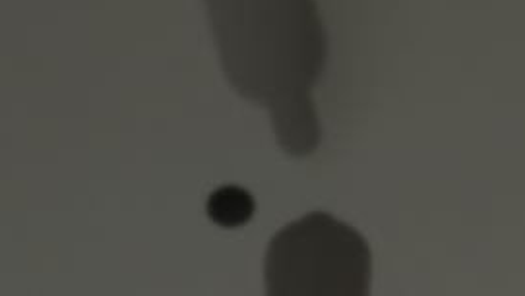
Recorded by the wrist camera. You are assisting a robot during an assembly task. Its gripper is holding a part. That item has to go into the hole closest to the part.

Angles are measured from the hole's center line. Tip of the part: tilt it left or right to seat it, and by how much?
Left by 3°
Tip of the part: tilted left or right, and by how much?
Right by 3°
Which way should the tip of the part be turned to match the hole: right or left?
Left
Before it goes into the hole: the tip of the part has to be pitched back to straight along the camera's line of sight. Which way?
Away from the lens
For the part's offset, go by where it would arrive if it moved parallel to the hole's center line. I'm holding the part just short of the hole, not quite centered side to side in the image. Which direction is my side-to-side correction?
Leftward.
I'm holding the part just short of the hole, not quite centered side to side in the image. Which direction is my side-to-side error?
Rightward.
